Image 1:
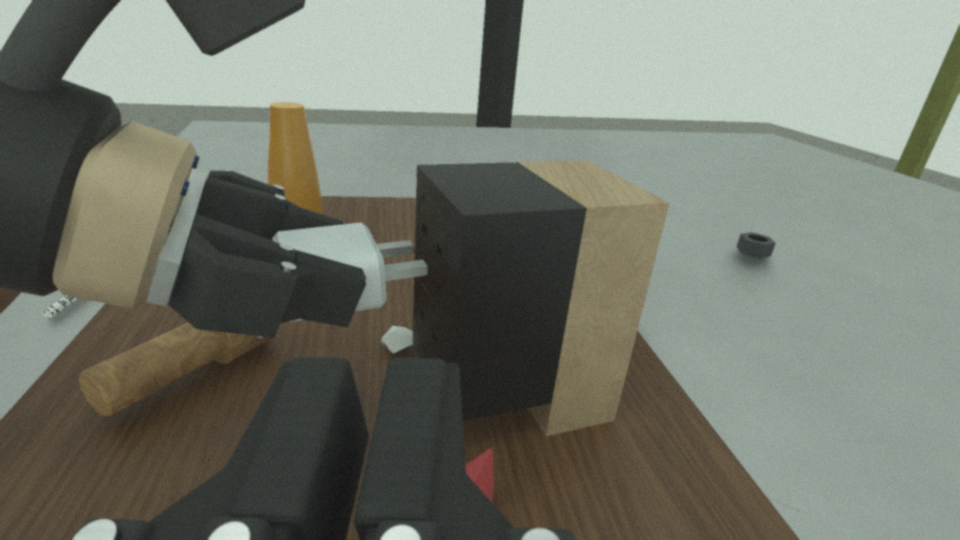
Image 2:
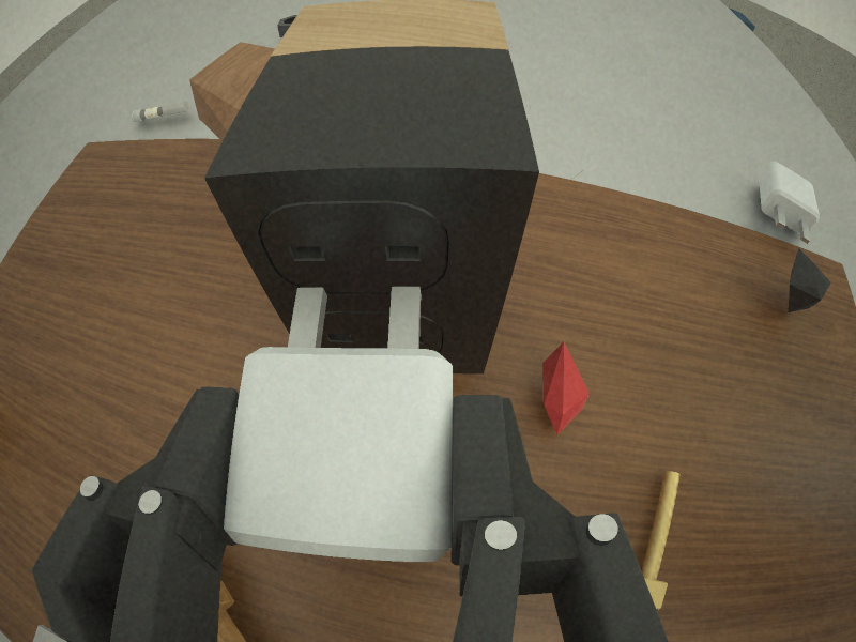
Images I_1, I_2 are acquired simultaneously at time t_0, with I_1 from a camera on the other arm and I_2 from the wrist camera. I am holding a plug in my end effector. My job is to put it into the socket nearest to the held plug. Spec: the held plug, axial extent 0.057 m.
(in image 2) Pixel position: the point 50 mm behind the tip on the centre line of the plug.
[340, 517]
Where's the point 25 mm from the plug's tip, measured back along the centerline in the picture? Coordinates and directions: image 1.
[359, 264]
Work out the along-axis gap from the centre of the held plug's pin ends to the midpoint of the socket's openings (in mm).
5.4 mm
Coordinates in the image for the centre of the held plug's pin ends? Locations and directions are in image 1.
[419, 256]
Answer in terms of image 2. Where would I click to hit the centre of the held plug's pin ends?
[358, 289]
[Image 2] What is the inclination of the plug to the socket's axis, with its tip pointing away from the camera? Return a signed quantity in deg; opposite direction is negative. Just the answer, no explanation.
-2.8
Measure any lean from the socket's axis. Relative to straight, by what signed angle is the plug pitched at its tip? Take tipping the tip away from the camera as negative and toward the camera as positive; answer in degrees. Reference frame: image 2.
+2.8°
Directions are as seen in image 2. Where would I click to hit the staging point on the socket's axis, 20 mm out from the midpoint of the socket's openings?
[343, 333]
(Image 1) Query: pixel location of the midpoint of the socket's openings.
[431, 240]
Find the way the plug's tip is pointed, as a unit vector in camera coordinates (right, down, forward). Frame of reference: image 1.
[0.94, -0.14, 0.32]
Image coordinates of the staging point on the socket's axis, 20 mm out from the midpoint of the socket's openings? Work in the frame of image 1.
[384, 244]
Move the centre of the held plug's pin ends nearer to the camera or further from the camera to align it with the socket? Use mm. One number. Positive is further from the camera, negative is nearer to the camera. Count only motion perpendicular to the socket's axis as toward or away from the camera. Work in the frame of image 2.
-6.2
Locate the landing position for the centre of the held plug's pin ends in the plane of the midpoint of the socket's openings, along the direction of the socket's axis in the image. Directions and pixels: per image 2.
[361, 270]
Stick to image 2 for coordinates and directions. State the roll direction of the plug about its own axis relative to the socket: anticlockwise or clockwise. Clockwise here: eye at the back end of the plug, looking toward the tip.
anticlockwise
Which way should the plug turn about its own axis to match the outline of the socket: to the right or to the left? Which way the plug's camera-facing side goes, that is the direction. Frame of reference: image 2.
right
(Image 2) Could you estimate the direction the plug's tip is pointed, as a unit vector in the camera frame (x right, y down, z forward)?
[0.02, -0.90, 0.44]
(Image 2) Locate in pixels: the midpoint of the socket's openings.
[354, 253]
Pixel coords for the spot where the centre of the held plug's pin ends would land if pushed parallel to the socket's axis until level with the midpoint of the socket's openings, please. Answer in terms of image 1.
[431, 255]
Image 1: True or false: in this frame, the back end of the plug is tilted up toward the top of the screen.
False
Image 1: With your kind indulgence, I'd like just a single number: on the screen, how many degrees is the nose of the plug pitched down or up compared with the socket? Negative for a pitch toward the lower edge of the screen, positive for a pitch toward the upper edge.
+2.6°
